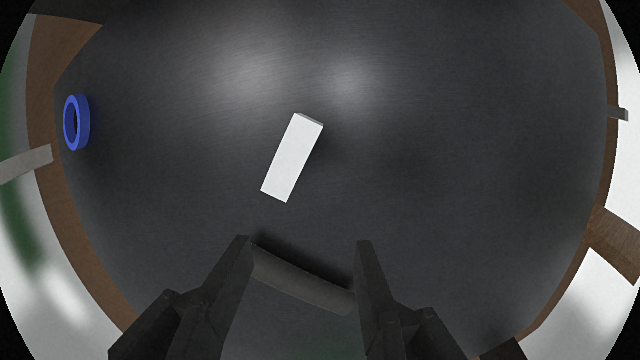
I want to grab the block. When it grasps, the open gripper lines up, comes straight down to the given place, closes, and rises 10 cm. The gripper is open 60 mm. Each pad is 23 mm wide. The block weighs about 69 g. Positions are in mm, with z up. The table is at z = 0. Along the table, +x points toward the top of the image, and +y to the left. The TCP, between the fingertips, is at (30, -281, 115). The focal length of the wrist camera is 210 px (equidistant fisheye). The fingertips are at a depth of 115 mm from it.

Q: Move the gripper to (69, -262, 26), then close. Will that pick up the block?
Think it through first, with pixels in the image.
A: Open fingertips: (257, 155) and (322, 156)
Their height above the table: 26 mm
Way in: clear.
The fingers overlap it by 14 mm from their tips.
Width at the pads: 36 mm
Once gripped, the pads press on it head-on.
Weight: about 69 g
Center of mass: (292, 155), 1 mm horizontally from the middle of where it's gripped
The pads can hold that.
Answer: Yes.
